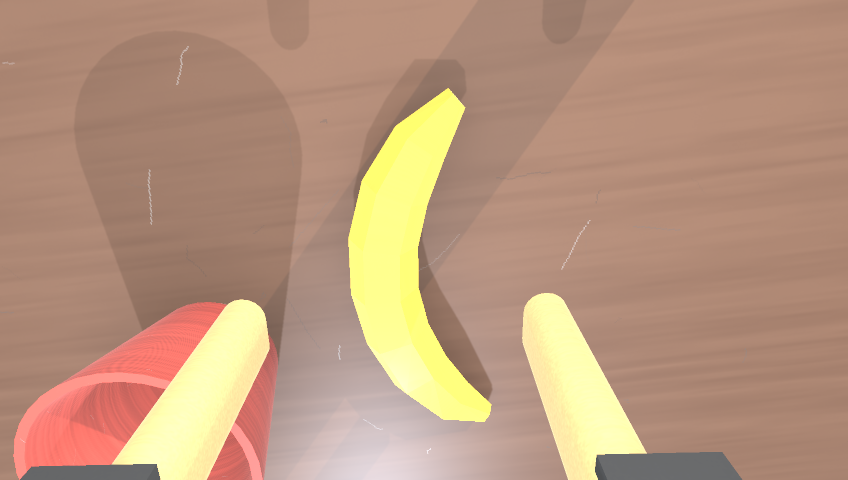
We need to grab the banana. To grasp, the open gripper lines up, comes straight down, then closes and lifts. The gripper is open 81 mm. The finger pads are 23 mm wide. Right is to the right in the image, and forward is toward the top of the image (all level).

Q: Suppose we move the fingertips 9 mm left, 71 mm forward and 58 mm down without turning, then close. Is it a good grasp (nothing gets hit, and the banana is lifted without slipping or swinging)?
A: No.

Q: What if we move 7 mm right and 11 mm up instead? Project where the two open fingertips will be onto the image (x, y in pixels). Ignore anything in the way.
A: (282, 348) and (552, 342)

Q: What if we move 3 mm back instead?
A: (269, 336) and (521, 331)

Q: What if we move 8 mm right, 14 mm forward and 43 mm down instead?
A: (314, 239) and (524, 235)

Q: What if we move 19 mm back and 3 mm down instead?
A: (276, 372) and (516, 367)

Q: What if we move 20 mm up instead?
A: (250, 364) and (534, 358)

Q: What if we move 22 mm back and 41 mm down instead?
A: (300, 325) and (500, 320)

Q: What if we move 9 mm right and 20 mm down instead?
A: (309, 299) and (536, 294)
